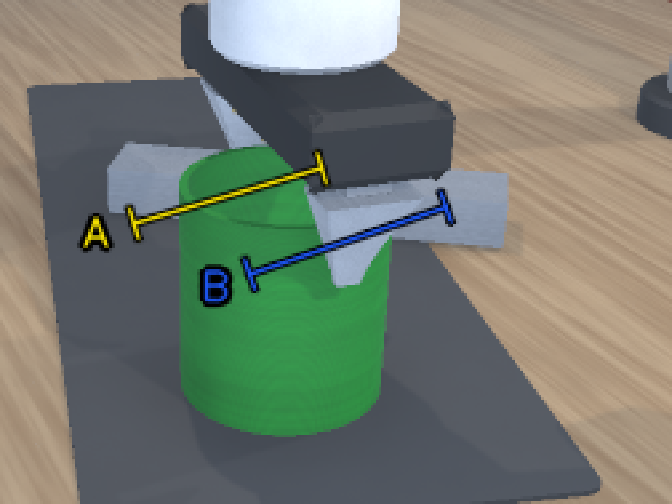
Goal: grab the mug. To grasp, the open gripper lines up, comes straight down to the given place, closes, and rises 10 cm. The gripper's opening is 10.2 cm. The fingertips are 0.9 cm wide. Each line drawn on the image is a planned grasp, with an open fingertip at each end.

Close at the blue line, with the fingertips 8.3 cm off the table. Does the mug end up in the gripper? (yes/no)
no
